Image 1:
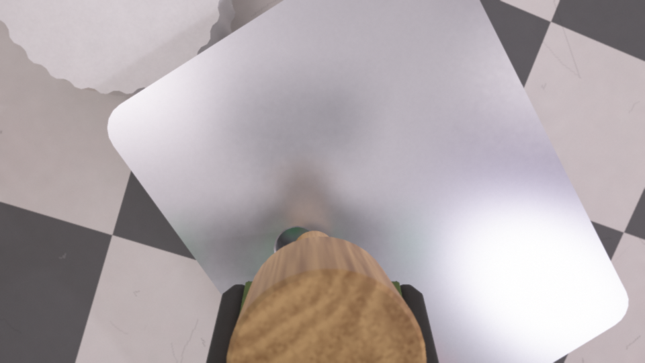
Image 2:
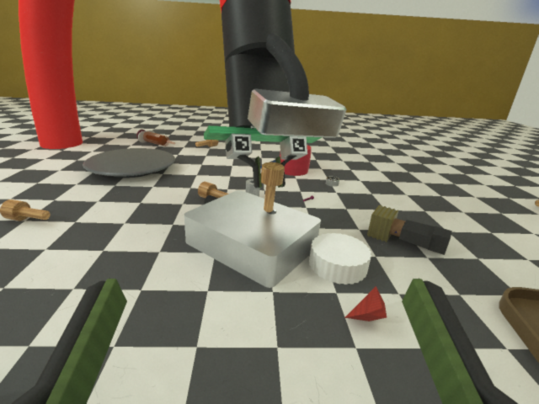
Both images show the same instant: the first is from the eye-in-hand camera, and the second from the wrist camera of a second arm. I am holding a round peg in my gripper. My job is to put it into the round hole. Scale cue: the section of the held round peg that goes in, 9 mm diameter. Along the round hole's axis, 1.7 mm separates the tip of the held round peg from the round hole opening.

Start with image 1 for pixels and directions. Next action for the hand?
Tilt the round peg's tail end 4 deg away from the viewer, pivoting on its leading end. Shift the round peg 3.6 mm to the left. Then guide it straight in.

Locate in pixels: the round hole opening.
(296, 248)

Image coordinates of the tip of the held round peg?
(313, 250)

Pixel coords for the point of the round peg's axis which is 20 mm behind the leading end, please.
(317, 281)

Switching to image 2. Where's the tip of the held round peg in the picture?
(268, 210)

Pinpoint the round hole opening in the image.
(271, 211)

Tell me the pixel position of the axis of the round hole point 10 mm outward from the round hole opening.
(272, 202)

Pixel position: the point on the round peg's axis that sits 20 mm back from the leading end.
(270, 191)

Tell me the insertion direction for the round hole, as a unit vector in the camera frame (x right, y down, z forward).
[-0.05, 0.91, 0.42]

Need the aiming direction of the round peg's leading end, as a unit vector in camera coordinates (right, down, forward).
[-0.09, 0.88, 0.47]

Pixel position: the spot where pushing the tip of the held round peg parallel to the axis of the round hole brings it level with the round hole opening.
(268, 212)

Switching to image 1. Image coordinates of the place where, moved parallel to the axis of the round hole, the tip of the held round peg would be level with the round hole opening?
(313, 247)
